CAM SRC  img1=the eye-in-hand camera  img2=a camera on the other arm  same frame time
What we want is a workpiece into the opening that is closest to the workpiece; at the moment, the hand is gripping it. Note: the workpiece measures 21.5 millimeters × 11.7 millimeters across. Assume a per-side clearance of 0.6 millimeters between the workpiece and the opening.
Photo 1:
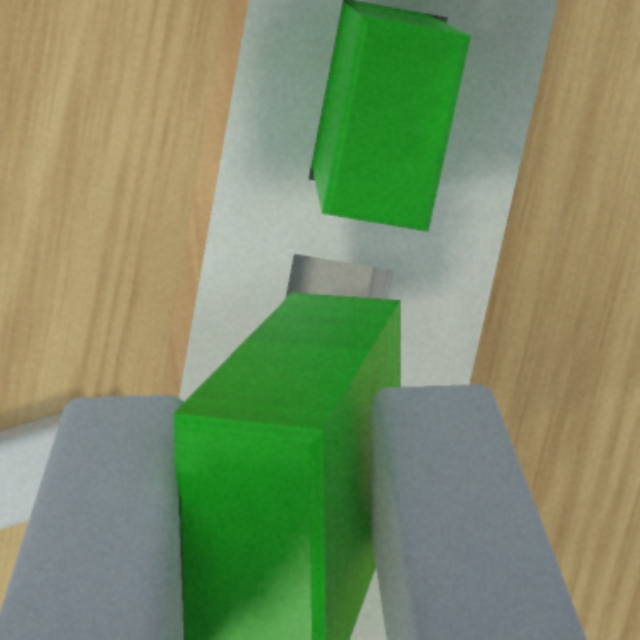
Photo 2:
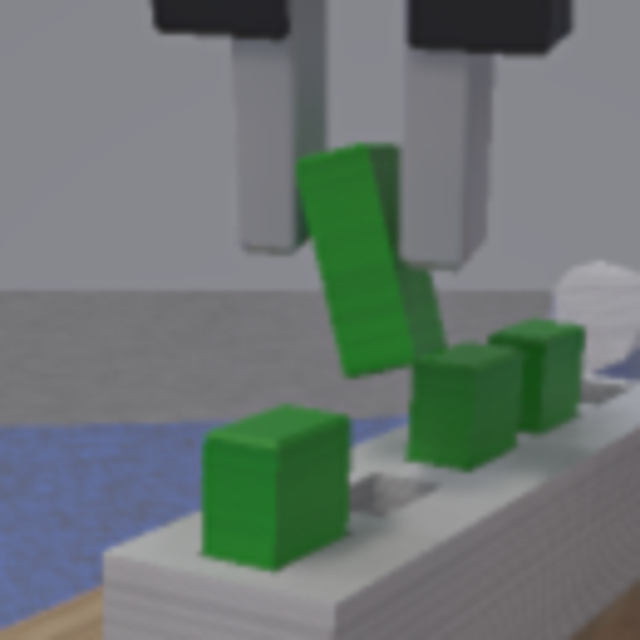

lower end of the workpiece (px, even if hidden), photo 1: x=348, y=391
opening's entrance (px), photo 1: x=327, y=345
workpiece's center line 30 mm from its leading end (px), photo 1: x=261, y=537
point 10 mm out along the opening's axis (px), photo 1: x=332, y=380
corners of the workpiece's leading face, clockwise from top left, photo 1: x=301, y=298, x=394, y=304, x=394, y=484, x=304, y=473
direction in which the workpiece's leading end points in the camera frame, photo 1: [0.29, -0.12, 0.95]
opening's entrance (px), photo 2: x=379, y=493
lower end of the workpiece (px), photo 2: x=398, y=365
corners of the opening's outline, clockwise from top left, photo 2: x=309, y=502, x=375, y=472, x=445, y=485, x=383, y=517
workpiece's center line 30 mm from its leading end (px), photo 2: x=355, y=175
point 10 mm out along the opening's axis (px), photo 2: x=382, y=433
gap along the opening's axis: 20.3 mm
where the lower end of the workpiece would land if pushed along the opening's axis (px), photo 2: x=391, y=489
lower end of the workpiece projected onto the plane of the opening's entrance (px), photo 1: x=335, y=318
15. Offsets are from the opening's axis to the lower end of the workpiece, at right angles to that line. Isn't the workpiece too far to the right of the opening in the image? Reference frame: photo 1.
Yes
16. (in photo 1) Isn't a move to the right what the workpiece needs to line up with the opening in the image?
No
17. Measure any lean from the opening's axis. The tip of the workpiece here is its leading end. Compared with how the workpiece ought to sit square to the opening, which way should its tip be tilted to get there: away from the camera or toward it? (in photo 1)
Toward it
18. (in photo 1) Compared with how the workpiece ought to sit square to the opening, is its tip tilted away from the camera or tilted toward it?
Away from the camera
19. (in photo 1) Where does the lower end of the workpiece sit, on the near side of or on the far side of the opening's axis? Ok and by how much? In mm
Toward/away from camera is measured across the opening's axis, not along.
near side, 3.4 mm
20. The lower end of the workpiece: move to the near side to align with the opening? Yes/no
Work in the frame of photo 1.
no
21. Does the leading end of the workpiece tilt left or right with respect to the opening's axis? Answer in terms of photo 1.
right
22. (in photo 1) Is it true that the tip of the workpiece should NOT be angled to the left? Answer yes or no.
no
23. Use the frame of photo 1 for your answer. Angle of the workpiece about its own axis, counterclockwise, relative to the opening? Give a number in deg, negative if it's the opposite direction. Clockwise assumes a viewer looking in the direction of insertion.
+11.9
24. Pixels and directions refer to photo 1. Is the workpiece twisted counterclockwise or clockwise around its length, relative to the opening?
counterclockwise
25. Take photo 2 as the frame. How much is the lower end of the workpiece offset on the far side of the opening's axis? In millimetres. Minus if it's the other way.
+3.2
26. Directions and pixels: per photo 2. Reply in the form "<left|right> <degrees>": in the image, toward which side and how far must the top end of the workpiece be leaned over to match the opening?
right 16.1
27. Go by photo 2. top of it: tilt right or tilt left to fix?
right
